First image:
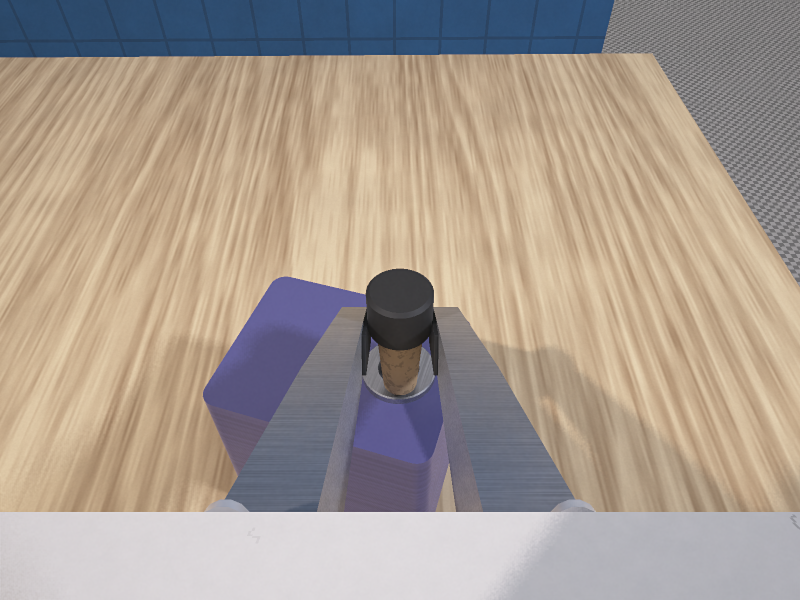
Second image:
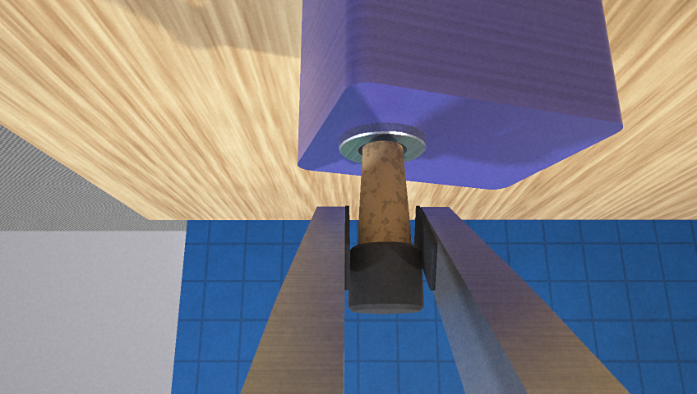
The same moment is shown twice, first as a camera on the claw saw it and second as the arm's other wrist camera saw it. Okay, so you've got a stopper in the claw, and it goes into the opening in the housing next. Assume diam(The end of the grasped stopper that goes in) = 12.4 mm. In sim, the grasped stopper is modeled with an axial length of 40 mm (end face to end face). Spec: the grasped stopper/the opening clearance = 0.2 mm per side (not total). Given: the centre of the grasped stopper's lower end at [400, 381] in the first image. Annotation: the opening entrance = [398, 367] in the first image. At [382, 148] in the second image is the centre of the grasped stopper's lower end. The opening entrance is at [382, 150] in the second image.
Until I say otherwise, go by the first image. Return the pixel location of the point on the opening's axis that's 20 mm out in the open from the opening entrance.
[398, 326]
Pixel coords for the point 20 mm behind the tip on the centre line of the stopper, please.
[400, 339]
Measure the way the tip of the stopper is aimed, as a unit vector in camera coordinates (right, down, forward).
[0.00, 0.67, 0.74]
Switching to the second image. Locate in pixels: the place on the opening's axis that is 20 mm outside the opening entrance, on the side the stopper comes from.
[383, 223]
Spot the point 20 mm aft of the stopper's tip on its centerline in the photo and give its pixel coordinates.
[384, 225]
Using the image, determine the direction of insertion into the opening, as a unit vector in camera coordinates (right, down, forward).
[0.00, -0.96, 0.29]
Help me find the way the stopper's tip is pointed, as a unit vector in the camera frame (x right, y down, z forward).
[0.00, -0.96, 0.29]
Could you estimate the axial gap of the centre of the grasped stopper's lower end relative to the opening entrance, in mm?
2.1
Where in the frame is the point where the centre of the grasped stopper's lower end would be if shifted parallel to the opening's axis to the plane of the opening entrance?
[382, 140]
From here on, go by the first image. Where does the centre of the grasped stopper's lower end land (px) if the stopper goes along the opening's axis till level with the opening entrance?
[400, 385]
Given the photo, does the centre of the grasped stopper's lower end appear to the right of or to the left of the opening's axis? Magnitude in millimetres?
0.4 mm right
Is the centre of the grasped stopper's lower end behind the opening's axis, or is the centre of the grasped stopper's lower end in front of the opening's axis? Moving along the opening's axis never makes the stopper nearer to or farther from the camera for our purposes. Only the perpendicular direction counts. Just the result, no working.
In front
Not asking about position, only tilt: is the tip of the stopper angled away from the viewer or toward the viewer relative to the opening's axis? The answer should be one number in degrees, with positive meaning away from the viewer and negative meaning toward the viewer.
0
